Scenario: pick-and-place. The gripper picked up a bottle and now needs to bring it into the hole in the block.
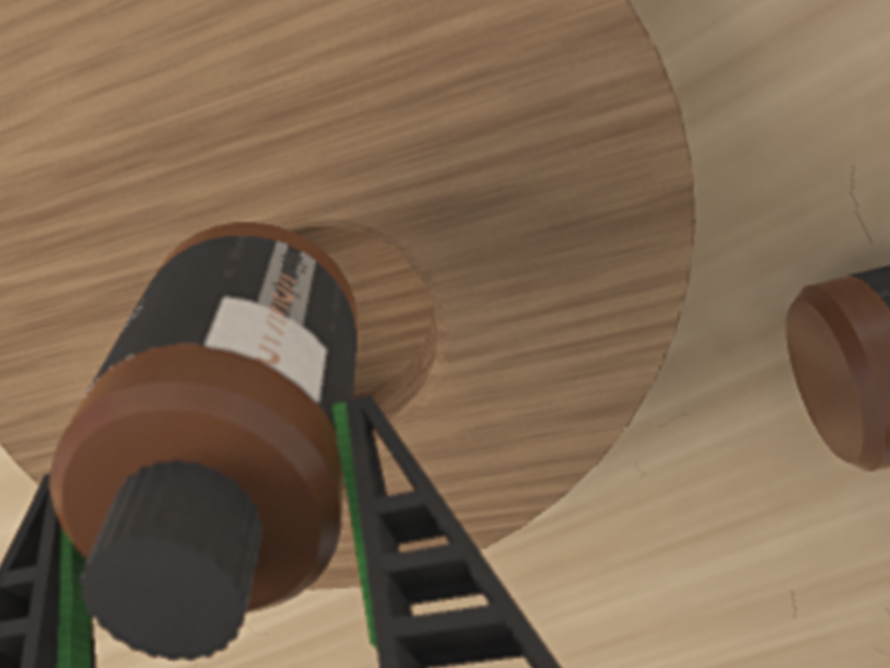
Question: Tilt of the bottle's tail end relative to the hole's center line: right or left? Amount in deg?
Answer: Right, 2°
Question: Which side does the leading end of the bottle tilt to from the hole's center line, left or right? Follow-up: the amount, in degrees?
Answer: Left, 2°
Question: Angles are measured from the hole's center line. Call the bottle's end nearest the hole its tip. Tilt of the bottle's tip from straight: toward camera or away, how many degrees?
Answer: Toward, 7°
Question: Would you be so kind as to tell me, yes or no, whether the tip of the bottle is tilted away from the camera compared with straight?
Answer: No
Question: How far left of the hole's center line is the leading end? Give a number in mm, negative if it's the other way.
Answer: 11.8
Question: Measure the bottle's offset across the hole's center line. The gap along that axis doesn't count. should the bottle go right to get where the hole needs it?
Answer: yes
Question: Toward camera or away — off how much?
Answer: 10.8 mm toward the camera.
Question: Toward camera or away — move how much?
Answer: 10.8 mm away from the camera.
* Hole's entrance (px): (318, 341)
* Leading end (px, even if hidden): (251, 316)
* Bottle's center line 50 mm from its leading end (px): (183, 531)
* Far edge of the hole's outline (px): (285, 436)
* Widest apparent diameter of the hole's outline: 232 px
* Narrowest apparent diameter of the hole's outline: 212 px
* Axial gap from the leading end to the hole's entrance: 25.4 mm
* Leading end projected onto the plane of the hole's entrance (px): (272, 269)
